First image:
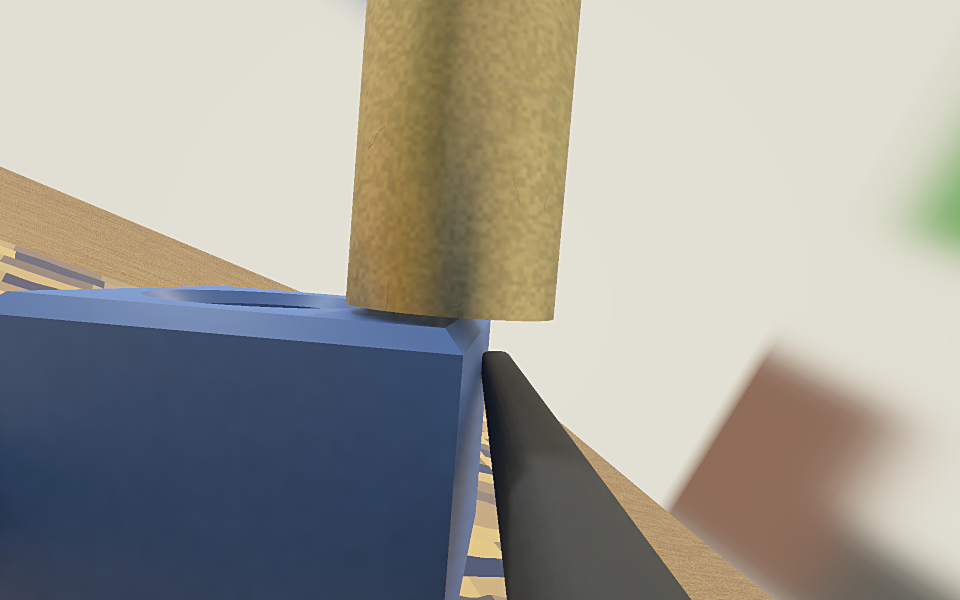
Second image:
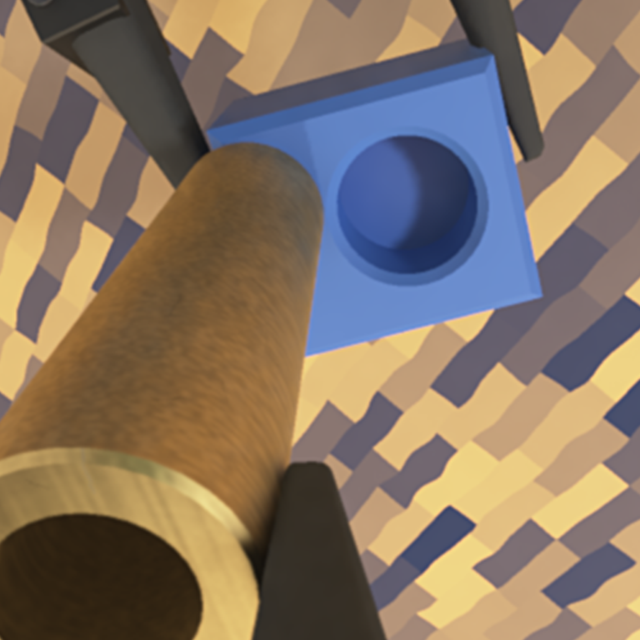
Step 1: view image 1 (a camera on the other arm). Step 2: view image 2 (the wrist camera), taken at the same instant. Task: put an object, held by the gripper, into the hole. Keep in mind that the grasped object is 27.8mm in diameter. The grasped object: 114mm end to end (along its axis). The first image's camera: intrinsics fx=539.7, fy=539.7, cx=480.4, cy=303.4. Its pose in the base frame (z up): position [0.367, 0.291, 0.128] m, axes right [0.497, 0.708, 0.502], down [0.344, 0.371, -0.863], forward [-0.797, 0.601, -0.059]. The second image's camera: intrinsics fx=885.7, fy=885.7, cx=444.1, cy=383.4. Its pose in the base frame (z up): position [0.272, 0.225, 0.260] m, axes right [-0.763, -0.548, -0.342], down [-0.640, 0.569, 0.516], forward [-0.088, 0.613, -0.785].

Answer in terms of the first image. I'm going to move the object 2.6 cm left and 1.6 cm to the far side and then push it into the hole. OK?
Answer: Yes. It's already straight, so go ahead.
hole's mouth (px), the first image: (265, 298)
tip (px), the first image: (450, 310)
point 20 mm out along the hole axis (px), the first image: (272, 166)
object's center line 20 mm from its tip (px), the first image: (462, 161)
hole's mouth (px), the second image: (408, 209)
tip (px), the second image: (252, 214)
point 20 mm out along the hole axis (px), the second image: (413, 238)
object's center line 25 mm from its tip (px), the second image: (235, 254)
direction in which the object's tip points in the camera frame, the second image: [-0.08, -0.44, 0.89]
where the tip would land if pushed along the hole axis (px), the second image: (253, 213)
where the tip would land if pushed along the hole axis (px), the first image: (450, 317)
